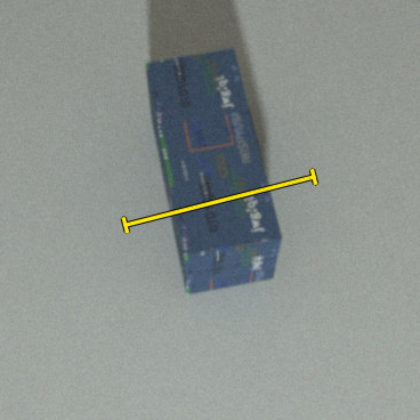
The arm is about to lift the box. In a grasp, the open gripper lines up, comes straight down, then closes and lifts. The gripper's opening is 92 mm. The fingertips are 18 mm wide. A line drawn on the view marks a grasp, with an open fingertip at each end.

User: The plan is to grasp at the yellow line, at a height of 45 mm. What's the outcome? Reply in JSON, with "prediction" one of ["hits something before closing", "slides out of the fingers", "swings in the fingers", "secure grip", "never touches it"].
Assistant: {"prediction": "secure grip"}
